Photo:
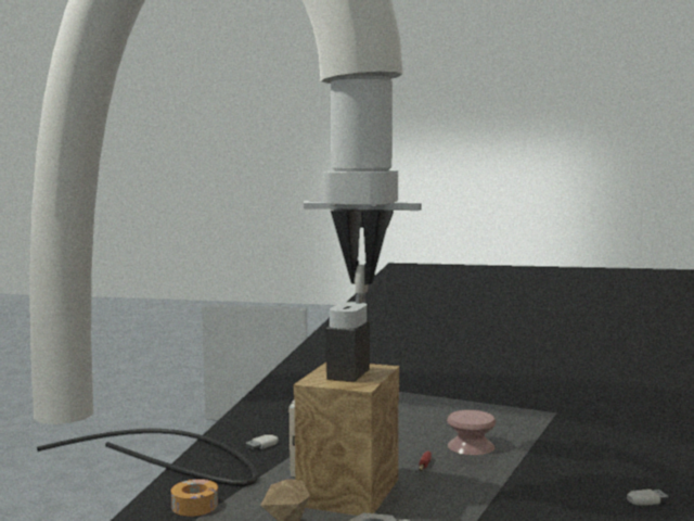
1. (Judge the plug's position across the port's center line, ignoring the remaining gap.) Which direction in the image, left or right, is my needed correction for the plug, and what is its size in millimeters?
Left, 11.3 mm
